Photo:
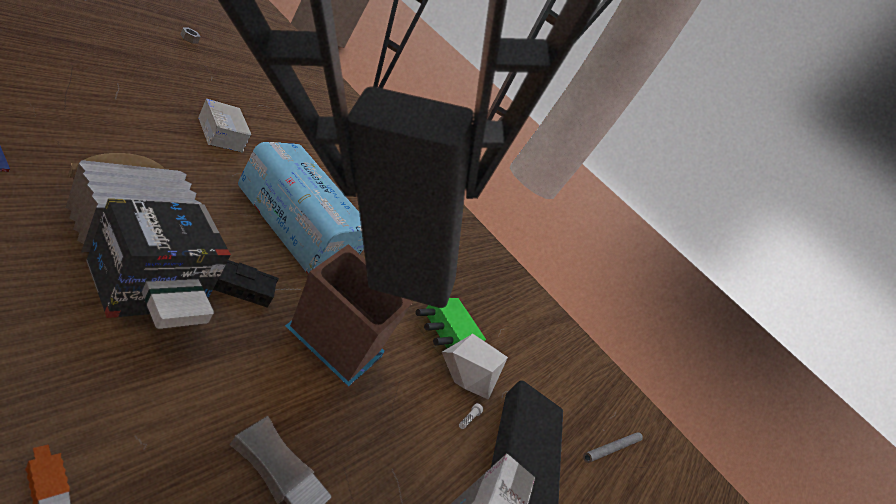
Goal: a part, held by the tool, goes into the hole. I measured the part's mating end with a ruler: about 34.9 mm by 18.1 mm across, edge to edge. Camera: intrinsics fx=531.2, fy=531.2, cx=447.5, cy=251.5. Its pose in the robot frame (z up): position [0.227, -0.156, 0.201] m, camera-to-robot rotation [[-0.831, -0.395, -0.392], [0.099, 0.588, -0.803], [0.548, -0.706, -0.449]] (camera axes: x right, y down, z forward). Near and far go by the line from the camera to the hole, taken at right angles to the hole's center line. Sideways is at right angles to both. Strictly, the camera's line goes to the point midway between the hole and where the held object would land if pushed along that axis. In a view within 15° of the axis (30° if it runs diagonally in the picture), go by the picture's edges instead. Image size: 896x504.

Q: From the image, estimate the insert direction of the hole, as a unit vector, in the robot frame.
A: [-0.19, -0.28, -0.94]
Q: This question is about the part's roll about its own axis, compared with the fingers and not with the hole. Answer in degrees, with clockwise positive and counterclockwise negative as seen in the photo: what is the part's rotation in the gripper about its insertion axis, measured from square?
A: +17.5°
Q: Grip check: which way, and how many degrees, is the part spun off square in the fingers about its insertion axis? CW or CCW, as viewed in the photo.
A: CW 17.5°
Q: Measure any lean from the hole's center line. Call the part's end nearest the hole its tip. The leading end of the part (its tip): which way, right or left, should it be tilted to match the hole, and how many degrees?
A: Left, 18.0°
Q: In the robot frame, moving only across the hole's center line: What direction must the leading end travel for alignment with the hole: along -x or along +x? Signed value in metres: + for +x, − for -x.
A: 0.0158
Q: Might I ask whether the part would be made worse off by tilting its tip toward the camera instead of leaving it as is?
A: No
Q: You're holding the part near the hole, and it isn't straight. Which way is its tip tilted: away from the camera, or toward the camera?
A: away
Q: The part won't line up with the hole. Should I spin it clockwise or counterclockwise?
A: Spin it 20.4° clockwise.
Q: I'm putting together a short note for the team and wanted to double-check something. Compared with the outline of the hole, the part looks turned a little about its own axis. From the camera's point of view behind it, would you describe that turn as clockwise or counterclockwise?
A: Counterclockwise
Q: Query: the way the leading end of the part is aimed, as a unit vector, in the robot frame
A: [-0.51, -0.29, -0.81]
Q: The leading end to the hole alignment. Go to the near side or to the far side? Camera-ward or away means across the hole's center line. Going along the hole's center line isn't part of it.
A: Far side
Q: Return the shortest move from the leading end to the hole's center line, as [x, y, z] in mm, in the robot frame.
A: [15.8, -9.7, -0.3]
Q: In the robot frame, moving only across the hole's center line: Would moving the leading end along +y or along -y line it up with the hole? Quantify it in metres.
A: -y, 0.0097 m
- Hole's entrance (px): [362, 287]
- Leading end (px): [412, 281]
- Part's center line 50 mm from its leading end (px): [411, 203]
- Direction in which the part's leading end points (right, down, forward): [-0.05, 0.60, 0.80]
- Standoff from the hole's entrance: 0.0271 m
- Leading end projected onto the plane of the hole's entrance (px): [392, 312]
